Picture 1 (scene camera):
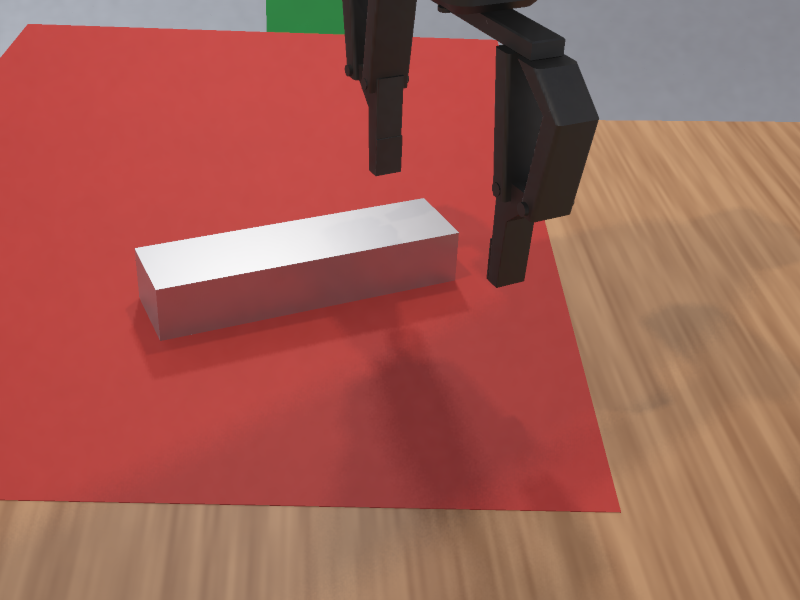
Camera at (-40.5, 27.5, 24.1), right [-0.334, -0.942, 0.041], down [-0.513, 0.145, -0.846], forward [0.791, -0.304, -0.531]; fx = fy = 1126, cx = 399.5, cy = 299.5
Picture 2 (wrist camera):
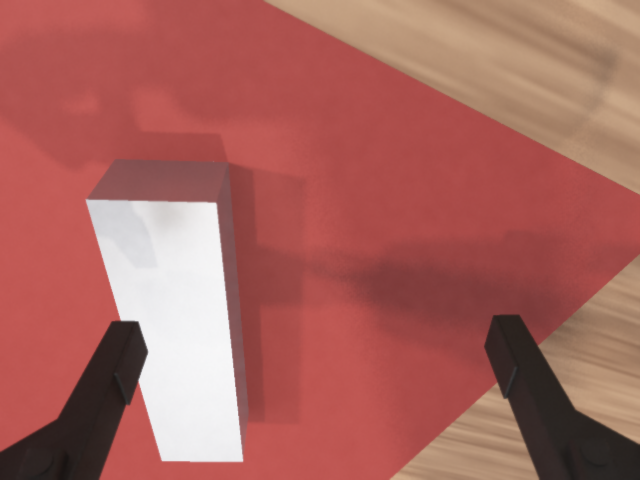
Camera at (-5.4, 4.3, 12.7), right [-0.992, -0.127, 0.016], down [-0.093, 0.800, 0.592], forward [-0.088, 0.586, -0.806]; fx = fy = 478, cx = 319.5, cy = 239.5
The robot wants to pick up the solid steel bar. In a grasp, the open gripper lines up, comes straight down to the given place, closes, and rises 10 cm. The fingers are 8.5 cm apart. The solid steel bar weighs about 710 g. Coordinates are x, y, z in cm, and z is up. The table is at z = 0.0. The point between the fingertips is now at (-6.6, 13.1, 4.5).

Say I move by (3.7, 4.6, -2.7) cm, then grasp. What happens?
It's held firmly, and lifts cleanly.

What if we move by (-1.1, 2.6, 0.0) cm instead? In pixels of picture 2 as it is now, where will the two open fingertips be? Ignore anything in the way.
(192, 402) and (495, 397)
